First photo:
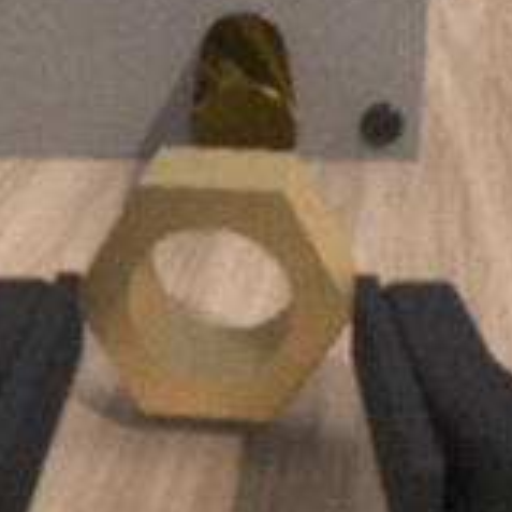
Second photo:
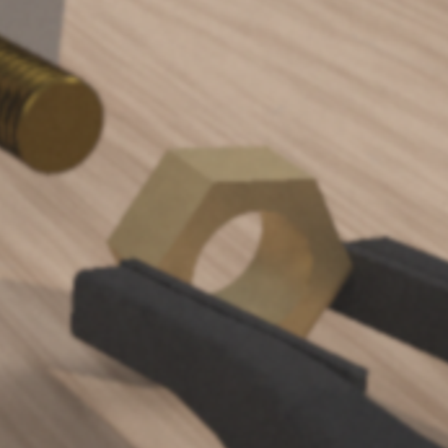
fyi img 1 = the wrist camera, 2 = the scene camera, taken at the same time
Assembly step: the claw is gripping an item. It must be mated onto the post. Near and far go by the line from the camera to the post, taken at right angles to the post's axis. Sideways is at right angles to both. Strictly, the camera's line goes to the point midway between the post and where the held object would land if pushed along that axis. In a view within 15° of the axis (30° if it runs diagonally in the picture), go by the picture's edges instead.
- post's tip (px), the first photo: (243,137)
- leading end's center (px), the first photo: (228,258)
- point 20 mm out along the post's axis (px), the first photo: (243,199)
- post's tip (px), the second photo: (63,127)
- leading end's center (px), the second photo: (204,236)
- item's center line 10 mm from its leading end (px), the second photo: (251,272)
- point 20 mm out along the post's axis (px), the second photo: (162,185)
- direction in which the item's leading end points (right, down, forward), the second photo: [-0.31, -0.27, 0.91]
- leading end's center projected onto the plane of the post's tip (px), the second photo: (51,143)
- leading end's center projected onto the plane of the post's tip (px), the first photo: (231,154)

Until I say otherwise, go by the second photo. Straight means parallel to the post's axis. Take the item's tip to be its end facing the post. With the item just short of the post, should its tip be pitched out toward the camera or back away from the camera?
Out toward the camera

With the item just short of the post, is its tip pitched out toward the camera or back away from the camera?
Back away from the camera

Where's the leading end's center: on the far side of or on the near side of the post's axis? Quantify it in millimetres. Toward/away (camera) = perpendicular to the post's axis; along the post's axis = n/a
0 mm
